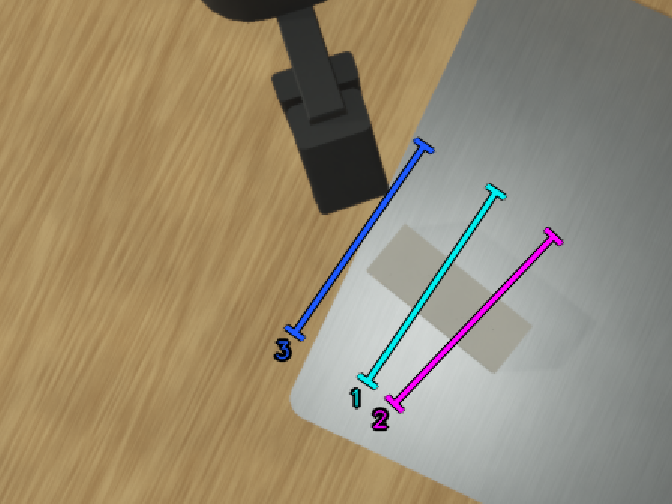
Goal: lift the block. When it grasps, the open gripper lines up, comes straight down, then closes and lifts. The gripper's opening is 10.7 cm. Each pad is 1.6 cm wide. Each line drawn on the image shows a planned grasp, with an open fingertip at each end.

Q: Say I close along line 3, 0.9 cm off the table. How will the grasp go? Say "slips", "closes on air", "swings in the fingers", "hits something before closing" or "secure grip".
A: closes on air
